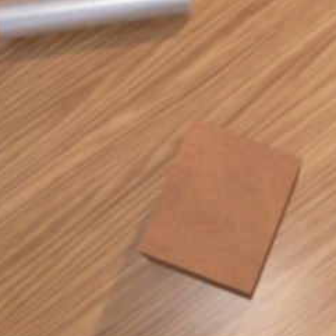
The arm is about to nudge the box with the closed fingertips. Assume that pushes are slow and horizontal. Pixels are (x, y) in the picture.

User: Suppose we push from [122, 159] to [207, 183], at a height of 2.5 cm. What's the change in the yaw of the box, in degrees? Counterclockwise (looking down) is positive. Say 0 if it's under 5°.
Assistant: -17
